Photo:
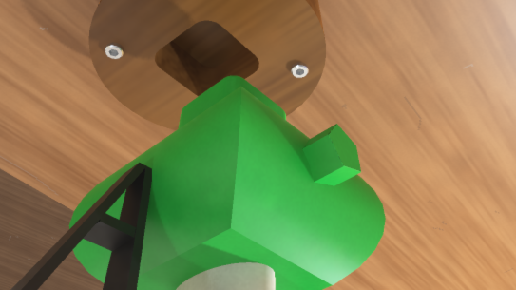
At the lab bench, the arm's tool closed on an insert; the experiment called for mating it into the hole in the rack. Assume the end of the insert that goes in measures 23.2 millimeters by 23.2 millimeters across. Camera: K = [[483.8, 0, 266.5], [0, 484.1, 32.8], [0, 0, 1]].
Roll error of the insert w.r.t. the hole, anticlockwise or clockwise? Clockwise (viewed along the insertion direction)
anticlockwise
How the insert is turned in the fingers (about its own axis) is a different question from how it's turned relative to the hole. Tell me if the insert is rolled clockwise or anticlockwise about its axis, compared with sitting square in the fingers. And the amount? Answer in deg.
0°
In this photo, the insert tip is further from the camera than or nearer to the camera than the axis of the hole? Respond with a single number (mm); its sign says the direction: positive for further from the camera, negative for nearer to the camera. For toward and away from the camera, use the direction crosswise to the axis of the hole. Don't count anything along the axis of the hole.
0.1
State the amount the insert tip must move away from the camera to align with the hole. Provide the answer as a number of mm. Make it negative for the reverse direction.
-0.1
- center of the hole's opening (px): [207, 62]
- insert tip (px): [233, 111]
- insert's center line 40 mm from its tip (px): [224, 246]
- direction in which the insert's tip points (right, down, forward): [-0.01, -0.61, 0.79]
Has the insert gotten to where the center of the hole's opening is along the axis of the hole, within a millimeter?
no
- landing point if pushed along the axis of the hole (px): [236, 64]
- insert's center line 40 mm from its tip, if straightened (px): [226, 247]
